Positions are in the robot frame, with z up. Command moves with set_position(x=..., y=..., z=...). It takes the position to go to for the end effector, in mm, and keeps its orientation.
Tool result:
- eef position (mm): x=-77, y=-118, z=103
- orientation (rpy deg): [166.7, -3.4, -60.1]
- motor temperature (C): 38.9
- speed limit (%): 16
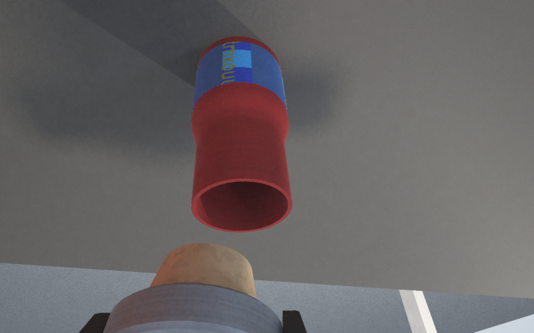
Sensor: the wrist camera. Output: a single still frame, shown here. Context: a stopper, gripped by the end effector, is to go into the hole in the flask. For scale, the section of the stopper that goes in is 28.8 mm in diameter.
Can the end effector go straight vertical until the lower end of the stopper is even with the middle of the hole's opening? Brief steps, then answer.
Now at x=-77, y=-118, z=103
Move by x=0, y=0, z=-20
x: -77 + 0 = -77
y: -118 + 0 = -118
z: 103 - 20 = 83
So: set_position(x=-77, y=-118, z=83)
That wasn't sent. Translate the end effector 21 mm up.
set_position(x=-77, y=-118, z=124)
